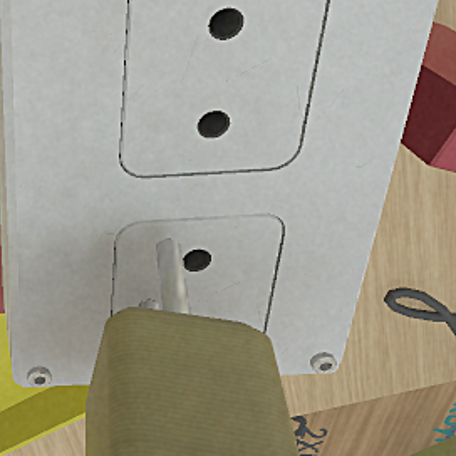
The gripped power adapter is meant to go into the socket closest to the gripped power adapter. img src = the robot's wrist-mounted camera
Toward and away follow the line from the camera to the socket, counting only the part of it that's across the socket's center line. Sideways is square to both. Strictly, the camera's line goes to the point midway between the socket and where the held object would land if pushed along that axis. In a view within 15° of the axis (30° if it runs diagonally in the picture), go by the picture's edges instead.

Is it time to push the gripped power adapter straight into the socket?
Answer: No. Tilt the gripped power adapter's back end 15° right and 6° toward the camera, pivoting on its tip. Twist it 4° counterclockwise, as seen from its back end. Move the gripped power adapter 4 mm right and 12 mm away from the camera. Then push it straight in.
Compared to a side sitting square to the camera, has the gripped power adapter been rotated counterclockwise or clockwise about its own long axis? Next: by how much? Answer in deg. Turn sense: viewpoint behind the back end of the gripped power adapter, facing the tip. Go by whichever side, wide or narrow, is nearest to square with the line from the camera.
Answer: clockwise, 14°
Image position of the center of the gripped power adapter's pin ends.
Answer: (158, 276)
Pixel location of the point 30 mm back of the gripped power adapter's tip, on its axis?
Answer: (176, 444)
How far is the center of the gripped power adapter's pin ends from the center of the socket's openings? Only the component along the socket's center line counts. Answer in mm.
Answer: 4 mm
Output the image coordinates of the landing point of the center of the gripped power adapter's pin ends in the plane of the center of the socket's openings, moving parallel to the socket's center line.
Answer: (152, 262)
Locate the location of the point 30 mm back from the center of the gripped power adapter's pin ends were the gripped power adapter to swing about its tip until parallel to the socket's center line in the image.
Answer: (221, 424)
